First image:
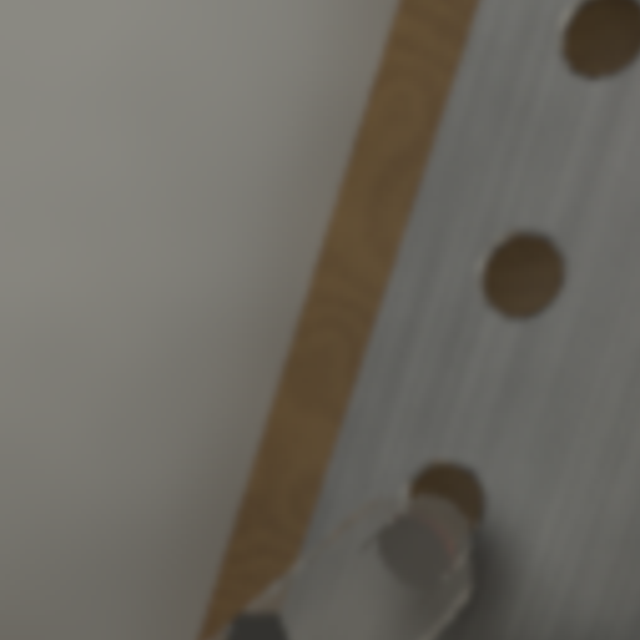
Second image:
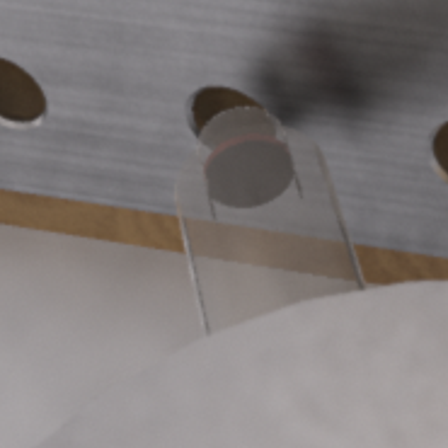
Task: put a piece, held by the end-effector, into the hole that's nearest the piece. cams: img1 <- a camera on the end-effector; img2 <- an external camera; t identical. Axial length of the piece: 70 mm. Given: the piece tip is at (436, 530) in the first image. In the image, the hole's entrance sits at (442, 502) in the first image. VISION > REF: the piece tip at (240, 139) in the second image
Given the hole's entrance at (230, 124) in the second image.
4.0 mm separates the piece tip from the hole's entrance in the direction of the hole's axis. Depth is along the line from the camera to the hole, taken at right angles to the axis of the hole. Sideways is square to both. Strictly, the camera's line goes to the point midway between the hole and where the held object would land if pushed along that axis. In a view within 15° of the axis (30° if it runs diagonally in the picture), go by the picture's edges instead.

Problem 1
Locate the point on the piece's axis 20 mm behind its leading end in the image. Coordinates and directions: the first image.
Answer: (353, 613)
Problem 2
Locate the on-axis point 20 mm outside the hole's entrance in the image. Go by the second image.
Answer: (152, 243)
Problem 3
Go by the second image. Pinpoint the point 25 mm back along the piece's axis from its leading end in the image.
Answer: (282, 297)
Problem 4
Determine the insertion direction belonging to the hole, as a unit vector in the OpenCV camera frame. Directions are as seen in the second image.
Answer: [0.26, -0.62, 0.74]
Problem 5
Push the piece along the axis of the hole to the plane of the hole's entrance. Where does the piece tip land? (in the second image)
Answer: (254, 116)
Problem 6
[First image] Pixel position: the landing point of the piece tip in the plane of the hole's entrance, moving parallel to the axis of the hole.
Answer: (445, 532)
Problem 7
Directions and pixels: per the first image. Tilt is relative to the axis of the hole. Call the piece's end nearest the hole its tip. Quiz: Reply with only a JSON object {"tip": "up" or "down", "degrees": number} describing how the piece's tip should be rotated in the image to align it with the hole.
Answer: {"tip": "down", "degrees": 32.6}
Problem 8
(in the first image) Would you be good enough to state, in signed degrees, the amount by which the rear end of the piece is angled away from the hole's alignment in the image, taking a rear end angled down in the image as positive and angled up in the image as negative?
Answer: +32.6°
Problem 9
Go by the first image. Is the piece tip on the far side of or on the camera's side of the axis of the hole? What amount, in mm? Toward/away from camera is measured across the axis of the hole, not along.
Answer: camera's side, 1.4 mm
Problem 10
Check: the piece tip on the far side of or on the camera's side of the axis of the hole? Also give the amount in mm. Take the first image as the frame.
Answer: camera's side, 1.4 mm
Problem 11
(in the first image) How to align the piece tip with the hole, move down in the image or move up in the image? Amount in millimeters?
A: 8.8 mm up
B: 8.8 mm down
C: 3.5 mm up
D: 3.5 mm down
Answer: C
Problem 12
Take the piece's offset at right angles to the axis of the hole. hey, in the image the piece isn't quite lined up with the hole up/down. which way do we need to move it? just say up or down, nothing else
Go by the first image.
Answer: up
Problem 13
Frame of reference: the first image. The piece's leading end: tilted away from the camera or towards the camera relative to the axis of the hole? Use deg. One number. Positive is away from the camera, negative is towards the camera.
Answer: -6.6
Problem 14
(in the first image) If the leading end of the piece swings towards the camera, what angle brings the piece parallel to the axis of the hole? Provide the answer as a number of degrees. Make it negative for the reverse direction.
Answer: -6.6
